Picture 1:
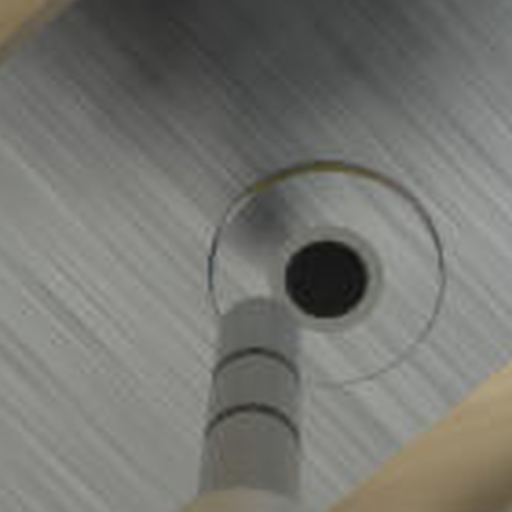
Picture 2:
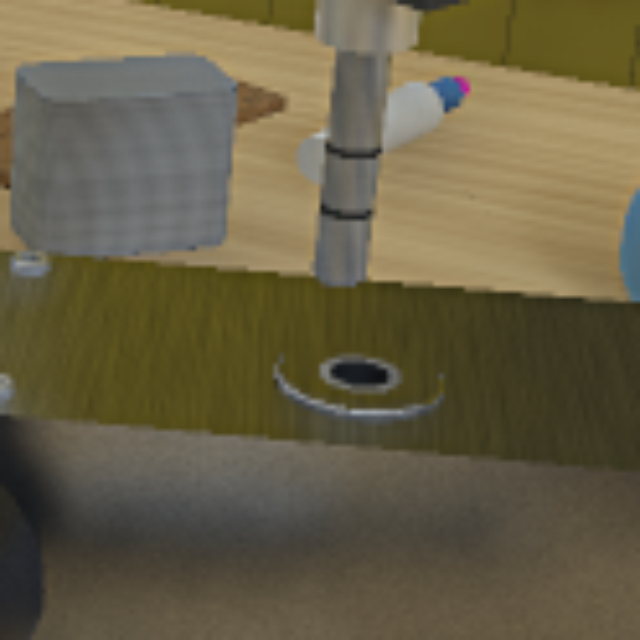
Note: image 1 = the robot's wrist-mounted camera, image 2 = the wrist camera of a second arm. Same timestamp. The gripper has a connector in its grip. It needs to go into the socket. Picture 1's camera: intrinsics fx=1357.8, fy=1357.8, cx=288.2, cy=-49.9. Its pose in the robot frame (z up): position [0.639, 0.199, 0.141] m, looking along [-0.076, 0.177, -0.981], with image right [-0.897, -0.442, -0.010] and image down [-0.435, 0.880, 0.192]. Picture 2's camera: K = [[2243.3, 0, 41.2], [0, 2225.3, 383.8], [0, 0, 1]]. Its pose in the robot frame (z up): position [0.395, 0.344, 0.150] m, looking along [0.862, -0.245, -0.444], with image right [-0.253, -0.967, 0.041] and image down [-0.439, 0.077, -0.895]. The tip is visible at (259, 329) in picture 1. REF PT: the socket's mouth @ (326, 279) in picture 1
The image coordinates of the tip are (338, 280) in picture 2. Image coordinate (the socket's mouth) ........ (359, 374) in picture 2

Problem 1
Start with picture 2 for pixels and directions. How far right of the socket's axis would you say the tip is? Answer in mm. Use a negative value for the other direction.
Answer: -3.7

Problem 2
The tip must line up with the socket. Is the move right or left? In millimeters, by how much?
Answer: right, 3.7 mm

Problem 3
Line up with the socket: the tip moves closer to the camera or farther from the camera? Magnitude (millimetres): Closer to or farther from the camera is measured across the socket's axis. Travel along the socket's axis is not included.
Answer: closer, 3.8 mm

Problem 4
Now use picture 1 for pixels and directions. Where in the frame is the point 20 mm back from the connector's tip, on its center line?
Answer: (249, 479)

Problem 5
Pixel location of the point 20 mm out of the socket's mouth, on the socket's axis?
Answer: (331, 402)

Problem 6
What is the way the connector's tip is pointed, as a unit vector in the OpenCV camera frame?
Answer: [0.01, -0.19, 0.98]

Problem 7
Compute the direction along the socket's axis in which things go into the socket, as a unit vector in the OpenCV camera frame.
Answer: [0.01, -0.19, 0.98]

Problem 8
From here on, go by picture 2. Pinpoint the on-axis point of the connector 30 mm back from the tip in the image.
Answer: (365, 38)

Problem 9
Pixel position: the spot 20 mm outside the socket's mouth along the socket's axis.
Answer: (378, 219)

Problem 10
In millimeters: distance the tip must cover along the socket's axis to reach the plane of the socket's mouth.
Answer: 10.2 mm

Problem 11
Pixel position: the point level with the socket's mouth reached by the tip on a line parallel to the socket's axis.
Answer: (330, 357)

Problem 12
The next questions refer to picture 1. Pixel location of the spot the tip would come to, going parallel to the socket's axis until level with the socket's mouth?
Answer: (263, 272)
